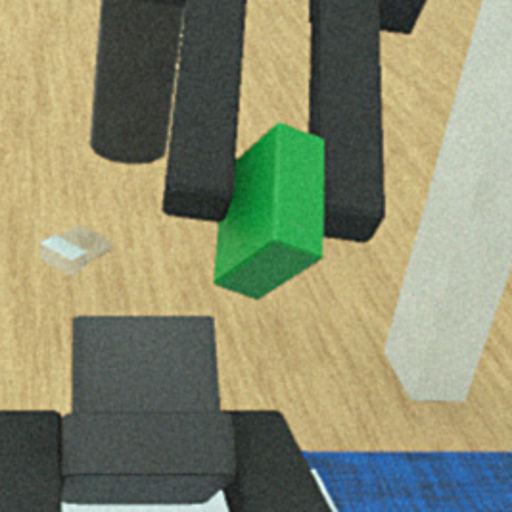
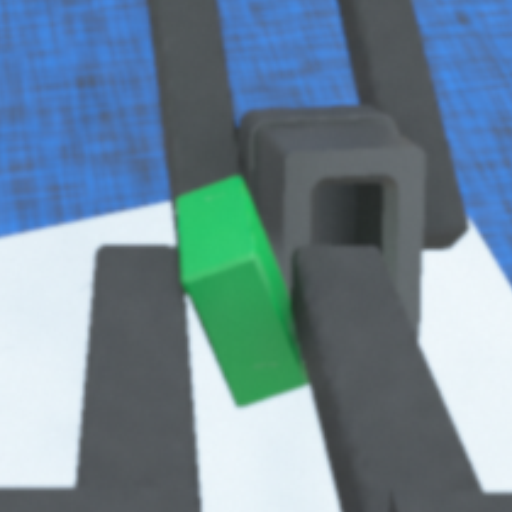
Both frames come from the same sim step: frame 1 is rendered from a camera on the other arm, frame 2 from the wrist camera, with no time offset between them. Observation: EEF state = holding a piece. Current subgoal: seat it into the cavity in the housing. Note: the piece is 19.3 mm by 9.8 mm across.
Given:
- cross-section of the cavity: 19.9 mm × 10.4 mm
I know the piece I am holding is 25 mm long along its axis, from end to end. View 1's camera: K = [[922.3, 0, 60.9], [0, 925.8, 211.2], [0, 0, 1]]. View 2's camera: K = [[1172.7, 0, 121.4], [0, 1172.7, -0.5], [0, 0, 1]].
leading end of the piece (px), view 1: x=265, y=273
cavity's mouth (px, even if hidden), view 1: x=136, y=344
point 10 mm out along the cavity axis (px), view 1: x=134, y=288
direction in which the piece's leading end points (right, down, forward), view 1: [-0.16, 0.84, -0.51]
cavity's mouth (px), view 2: x=354, y=250
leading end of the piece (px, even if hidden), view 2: x=231, y=244
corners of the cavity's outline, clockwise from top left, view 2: x=322, y=188, x=388, y=185, x=385, y=310, x=320, y=314
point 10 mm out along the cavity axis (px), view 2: x=377, y=273
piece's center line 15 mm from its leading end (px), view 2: x=240, y=296
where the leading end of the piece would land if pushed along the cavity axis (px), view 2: x=215, y=221
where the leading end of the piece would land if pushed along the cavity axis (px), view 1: x=271, y=334

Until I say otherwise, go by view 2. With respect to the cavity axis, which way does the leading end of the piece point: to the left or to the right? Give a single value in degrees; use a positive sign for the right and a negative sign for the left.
9

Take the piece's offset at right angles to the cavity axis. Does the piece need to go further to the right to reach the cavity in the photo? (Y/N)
Y

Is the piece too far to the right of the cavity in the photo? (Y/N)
N

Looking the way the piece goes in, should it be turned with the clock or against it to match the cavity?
With it

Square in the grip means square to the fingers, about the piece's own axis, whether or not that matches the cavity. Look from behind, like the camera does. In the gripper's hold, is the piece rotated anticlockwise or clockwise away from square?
It's rotated anticlockwise by 22 degrees.

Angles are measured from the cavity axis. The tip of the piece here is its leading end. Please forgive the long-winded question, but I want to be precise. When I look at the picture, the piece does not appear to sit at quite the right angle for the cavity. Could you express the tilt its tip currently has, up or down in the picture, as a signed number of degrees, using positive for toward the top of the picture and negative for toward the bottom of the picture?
+7°

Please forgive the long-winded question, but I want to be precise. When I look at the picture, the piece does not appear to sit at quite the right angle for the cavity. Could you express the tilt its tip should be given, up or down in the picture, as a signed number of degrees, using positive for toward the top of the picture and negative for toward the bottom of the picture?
-7°

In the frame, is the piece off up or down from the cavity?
up
